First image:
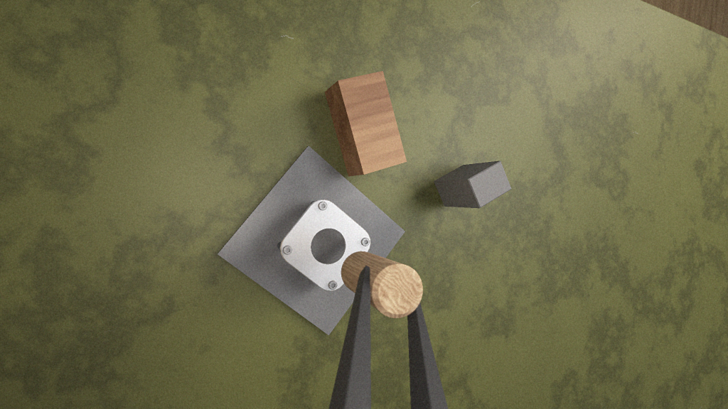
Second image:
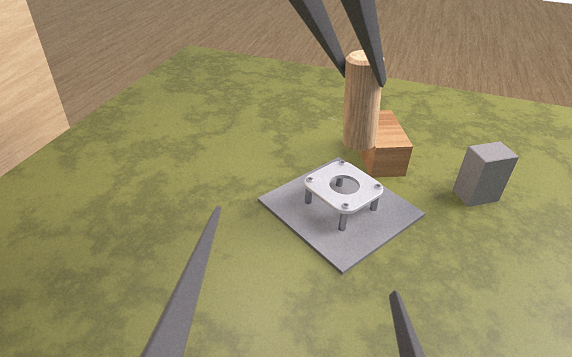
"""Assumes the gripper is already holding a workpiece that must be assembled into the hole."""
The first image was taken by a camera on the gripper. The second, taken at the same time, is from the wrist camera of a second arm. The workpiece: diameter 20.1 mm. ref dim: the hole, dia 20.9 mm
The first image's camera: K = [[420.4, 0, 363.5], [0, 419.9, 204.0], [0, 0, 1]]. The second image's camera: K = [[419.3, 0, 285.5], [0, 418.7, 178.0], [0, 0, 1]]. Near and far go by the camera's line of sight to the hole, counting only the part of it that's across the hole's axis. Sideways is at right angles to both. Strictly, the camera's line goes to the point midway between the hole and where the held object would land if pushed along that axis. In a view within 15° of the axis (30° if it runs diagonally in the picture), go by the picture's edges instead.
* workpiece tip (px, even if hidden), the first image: (360, 271)
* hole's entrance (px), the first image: (328, 246)
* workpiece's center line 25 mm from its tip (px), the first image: (375, 279)
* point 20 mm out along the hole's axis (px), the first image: (338, 250)
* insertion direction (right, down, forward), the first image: [-0.35, -0.02, 0.94]
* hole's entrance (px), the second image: (344, 184)
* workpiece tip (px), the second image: (359, 143)
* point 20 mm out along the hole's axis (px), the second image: (348, 160)
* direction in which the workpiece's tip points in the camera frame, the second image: [0.04, 0.81, 0.58]
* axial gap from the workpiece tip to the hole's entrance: 39 mm
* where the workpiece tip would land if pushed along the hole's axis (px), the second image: (351, 192)
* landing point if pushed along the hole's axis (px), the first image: (336, 259)
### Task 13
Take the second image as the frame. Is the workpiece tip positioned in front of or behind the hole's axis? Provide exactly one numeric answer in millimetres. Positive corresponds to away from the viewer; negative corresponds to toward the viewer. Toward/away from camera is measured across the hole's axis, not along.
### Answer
-8
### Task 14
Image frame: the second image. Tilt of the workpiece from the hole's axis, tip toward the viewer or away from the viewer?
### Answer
toward
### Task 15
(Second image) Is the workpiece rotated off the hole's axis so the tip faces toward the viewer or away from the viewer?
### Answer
toward
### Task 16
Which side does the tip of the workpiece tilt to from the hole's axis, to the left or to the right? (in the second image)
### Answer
right
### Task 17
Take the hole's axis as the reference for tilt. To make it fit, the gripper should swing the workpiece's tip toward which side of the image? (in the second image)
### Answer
Left
